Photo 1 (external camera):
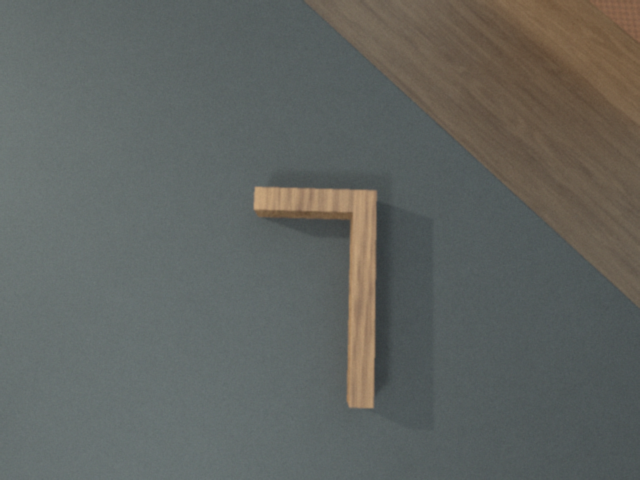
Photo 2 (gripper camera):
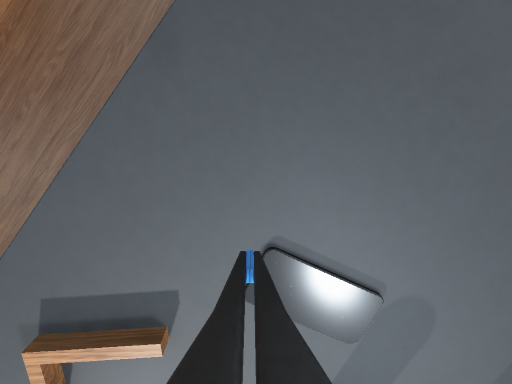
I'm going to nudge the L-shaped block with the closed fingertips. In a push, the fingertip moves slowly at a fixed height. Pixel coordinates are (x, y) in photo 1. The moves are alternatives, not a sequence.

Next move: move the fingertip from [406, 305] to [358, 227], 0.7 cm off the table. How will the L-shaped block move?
It slides, and turns counterclockwise by about 5° (seen from above).

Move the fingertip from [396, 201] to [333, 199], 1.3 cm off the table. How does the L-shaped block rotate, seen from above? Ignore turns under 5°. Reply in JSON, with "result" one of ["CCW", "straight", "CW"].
{"result": "CCW"}

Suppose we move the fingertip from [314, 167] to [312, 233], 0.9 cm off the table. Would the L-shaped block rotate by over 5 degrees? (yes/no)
yes

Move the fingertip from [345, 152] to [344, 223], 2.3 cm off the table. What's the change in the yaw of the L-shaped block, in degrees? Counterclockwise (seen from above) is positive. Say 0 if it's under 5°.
0

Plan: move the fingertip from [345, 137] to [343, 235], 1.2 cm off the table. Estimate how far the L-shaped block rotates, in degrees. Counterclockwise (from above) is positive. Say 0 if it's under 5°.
0

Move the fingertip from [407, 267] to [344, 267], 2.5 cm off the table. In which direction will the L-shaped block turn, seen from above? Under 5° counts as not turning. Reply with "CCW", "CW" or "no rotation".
no rotation

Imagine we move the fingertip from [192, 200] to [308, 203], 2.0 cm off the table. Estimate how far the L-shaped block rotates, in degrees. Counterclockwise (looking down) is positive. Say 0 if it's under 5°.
-15

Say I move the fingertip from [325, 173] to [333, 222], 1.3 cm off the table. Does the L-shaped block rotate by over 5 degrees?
No

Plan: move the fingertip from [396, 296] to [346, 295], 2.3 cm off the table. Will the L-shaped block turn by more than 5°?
Yes

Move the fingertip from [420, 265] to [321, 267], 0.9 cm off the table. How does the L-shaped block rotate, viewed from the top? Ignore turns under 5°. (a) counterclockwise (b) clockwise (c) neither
c
